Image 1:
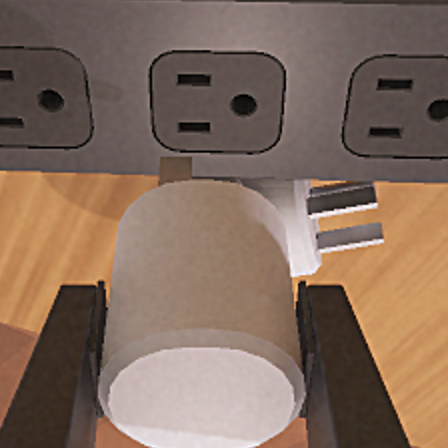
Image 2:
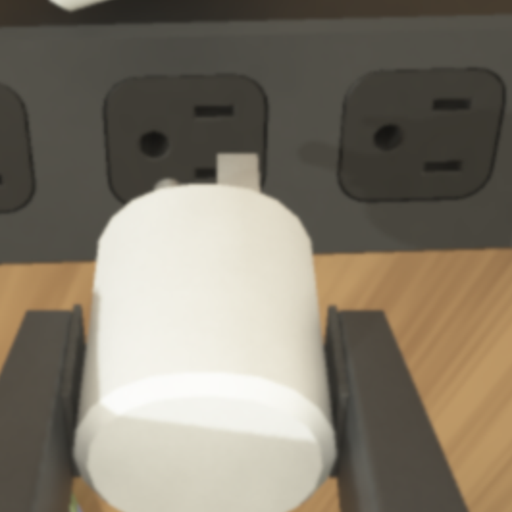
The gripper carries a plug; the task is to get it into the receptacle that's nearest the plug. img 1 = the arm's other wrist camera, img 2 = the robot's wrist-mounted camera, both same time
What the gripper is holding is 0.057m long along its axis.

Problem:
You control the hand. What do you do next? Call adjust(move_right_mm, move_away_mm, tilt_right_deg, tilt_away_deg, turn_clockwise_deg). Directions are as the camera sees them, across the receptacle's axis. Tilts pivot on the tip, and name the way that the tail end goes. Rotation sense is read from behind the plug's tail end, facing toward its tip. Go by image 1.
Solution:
adjust(2.1, -3.7, -3, 6, 0)
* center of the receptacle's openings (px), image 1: (216, 105)
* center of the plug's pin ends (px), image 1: (201, 184)
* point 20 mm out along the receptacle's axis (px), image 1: (213, 163)
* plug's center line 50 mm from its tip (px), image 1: (201, 370)
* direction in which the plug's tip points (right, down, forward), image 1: [0.01, -0.67, 0.75]
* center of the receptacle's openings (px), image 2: (186, 144)
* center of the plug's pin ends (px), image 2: (204, 189)
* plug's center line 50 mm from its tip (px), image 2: (204, 424)
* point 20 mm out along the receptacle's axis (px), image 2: (190, 201)
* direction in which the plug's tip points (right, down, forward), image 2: [0.01, -0.67, 0.75]
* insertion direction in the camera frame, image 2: [-0.04, -0.59, 0.81]
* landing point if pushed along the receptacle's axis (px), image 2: (198, 126)
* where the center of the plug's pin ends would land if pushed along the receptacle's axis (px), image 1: (206, 118)
